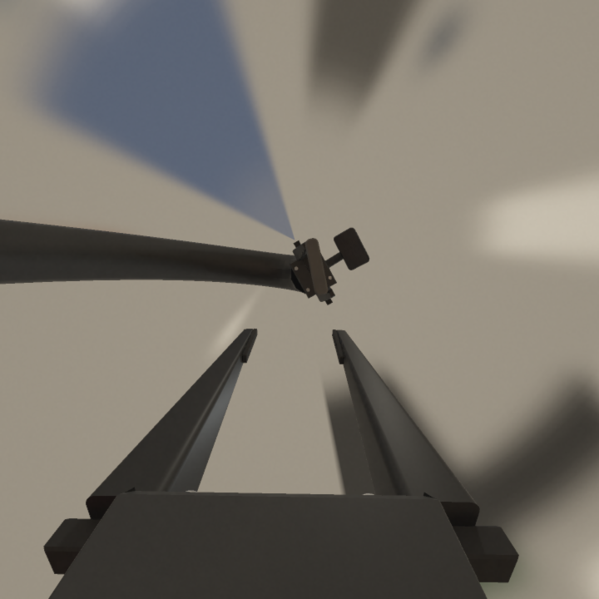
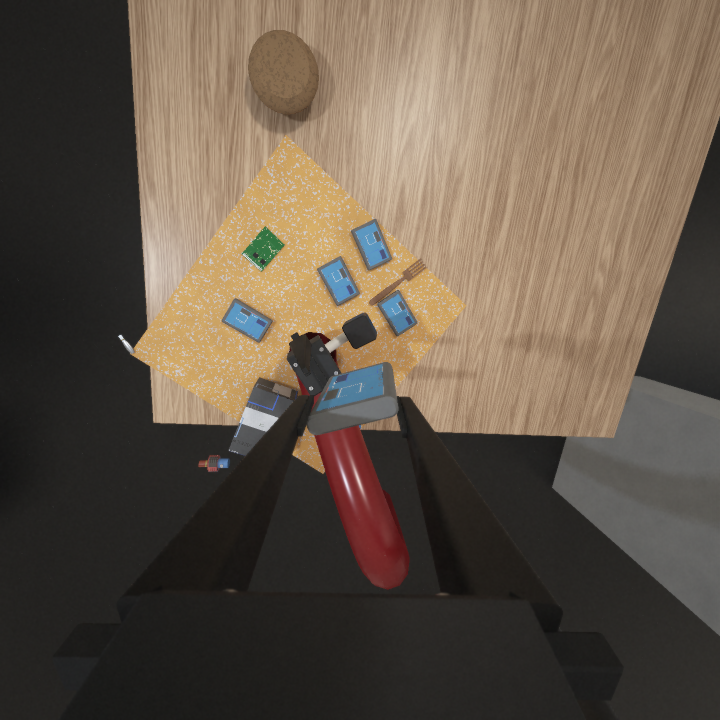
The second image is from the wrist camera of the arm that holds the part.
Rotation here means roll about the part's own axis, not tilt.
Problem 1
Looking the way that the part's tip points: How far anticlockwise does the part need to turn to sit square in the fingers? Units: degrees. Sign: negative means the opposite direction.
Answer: -17
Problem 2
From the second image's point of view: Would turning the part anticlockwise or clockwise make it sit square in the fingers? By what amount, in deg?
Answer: 17° clockwise
